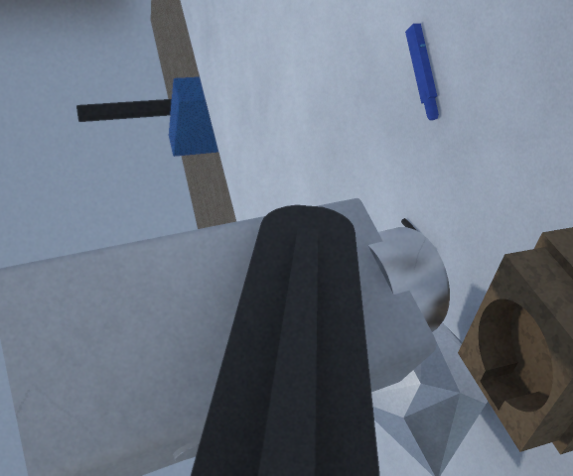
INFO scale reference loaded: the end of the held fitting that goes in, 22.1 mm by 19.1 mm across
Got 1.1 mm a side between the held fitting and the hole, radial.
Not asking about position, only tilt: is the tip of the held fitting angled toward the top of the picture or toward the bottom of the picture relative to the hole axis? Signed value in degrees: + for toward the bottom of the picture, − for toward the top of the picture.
-5
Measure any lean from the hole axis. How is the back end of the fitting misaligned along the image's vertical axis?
Tilted down
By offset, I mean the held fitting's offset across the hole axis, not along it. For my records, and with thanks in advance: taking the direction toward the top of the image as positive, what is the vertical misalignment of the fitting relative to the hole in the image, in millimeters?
+16.8 mm
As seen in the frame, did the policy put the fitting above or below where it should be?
Above
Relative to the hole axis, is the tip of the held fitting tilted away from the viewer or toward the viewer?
away
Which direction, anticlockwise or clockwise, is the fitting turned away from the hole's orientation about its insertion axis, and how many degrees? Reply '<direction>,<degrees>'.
clockwise,16
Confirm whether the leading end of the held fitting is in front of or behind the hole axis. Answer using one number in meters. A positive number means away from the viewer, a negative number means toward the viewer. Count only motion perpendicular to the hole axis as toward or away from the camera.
-0.0056
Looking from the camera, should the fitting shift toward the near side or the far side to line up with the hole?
Far side
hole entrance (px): [512, 354]
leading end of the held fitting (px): [415, 279]
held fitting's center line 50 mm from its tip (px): [128, 359]
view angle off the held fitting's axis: 55°
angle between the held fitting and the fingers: 59°
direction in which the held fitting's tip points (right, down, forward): [0.88, -0.19, 0.44]
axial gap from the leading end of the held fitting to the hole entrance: 0.0192 m
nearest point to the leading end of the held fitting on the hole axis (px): [423, 376]
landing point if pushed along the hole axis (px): [506, 262]
